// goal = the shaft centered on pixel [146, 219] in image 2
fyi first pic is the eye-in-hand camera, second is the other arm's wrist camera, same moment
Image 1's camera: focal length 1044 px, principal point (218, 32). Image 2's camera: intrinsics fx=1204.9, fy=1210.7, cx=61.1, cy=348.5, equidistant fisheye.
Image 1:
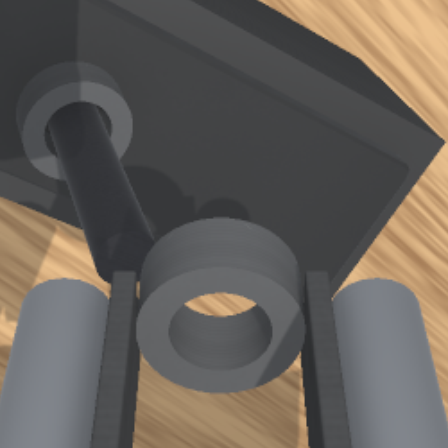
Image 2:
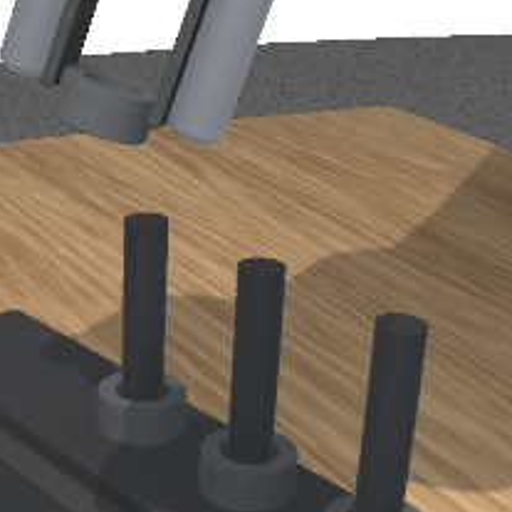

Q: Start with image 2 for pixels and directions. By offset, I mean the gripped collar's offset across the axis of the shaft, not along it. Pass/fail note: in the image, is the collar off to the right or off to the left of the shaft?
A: Off to the left
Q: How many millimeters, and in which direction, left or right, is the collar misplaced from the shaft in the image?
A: 8.9 mm, left
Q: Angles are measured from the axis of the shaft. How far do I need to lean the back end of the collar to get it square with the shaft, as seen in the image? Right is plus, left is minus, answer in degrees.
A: -18°
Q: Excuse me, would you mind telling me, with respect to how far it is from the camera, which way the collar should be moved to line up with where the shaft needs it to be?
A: Farther from the camera
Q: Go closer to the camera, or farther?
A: Farther.
